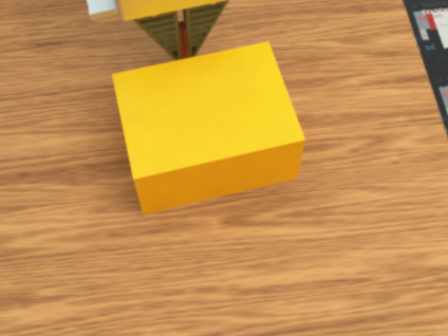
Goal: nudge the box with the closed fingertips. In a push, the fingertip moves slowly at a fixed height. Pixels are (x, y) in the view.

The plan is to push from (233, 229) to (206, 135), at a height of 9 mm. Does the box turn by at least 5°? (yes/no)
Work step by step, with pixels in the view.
In the view, it goes mostly up.
The center of mass is at (206, 127). Projected to the push's height, it's at (207, 138).
The push's line passes through the center of mass.
Pushing up, through the center of mass, slides it with almost no turn.
Answer: no
